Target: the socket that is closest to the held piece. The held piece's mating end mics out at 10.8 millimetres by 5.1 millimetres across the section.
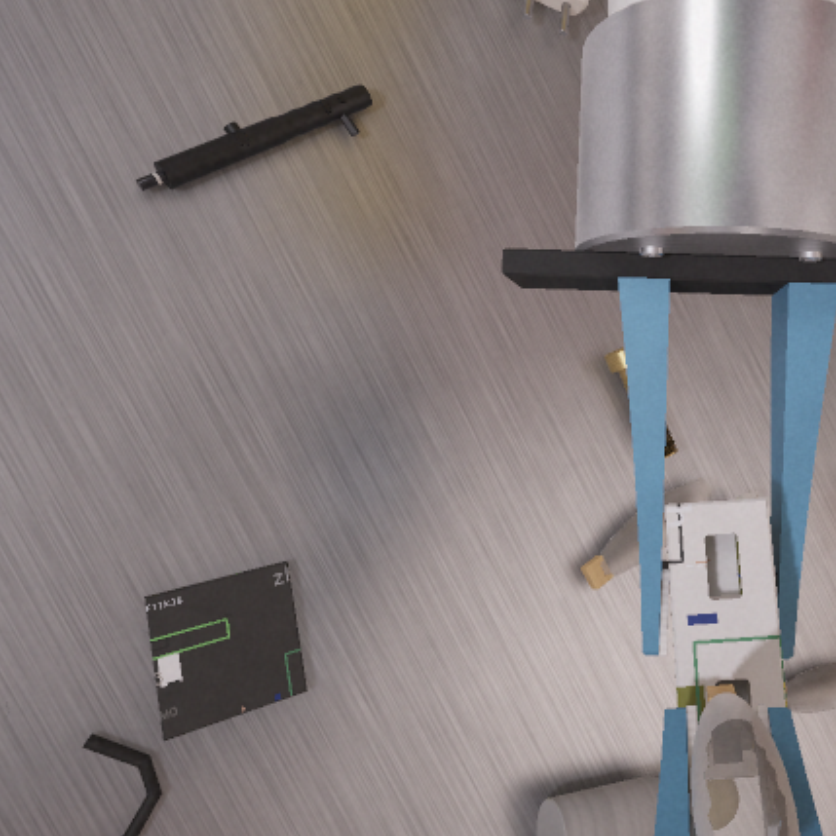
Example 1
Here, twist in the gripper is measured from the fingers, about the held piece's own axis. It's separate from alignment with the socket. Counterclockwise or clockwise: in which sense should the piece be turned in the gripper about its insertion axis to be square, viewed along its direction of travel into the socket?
Clockwise
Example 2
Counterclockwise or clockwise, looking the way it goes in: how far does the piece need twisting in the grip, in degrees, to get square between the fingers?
clockwise, 4 degrees
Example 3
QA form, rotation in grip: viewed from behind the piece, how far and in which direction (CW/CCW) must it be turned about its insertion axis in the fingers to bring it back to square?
4° CW
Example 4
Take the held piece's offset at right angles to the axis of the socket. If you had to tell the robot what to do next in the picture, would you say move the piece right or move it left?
I'd say move it right.
